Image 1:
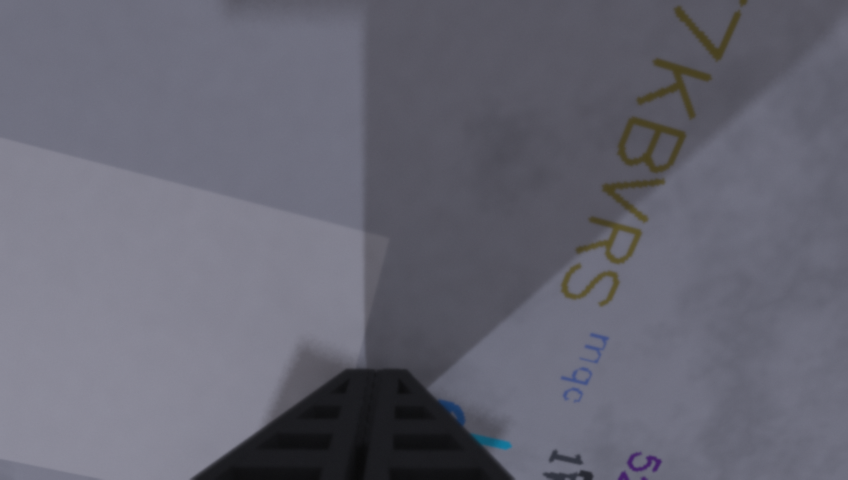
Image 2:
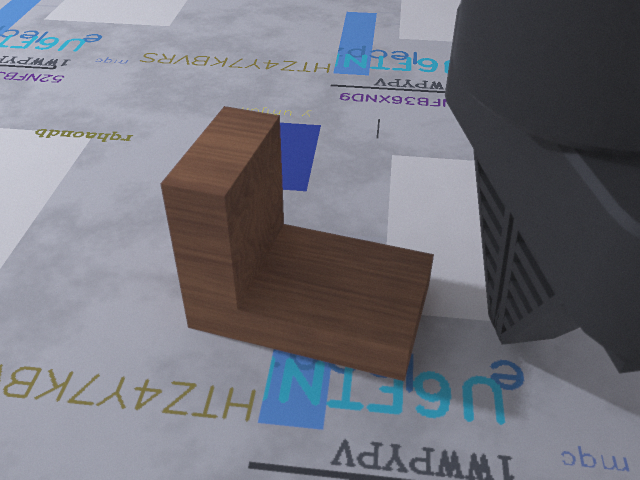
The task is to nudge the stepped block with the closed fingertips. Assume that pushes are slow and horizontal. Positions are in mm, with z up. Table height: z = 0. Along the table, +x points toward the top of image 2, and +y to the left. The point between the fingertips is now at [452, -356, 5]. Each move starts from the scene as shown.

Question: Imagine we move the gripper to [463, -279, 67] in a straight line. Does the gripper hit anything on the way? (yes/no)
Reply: no

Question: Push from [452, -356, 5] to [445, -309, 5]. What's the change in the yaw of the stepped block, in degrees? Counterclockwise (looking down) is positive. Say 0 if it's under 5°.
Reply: -13

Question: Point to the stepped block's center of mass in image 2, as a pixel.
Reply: [278, 255]
